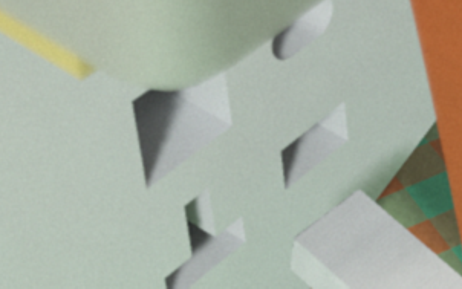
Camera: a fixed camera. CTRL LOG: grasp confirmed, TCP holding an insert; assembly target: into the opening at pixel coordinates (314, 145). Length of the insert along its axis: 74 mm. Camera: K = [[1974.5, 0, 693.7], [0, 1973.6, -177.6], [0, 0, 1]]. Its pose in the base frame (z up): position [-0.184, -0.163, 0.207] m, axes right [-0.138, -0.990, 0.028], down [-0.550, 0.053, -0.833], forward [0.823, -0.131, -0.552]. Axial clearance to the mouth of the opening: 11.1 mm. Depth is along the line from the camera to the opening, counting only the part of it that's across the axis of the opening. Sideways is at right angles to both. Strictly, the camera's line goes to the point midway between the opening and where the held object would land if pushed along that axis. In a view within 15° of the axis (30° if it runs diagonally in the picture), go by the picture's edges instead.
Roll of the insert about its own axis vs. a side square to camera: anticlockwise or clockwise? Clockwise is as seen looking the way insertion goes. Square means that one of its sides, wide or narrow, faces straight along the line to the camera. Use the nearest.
Clockwise
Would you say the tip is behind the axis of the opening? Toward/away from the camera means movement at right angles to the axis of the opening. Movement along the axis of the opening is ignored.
No
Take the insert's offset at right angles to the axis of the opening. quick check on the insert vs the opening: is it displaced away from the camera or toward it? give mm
toward the camera, 6.3 mm
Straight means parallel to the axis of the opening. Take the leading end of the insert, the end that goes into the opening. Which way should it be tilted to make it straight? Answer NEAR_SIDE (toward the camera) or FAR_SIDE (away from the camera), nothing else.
FAR_SIDE
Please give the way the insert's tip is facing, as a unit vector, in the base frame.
[0.69, 0.68, 0.24]
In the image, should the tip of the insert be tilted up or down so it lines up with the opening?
down
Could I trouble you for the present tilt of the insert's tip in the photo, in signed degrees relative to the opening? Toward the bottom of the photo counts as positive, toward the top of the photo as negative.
-10°
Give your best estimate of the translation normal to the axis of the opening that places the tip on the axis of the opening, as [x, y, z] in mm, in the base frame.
[7.5, -6.9, -0.5]
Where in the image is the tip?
(322, 226)
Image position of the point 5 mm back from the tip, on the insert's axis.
(351, 252)
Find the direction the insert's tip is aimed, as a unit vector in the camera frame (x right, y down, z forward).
[-0.76, -0.54, 0.35]
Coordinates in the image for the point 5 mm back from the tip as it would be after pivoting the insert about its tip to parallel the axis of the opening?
(353, 244)
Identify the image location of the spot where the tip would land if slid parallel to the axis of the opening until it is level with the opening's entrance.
(256, 188)
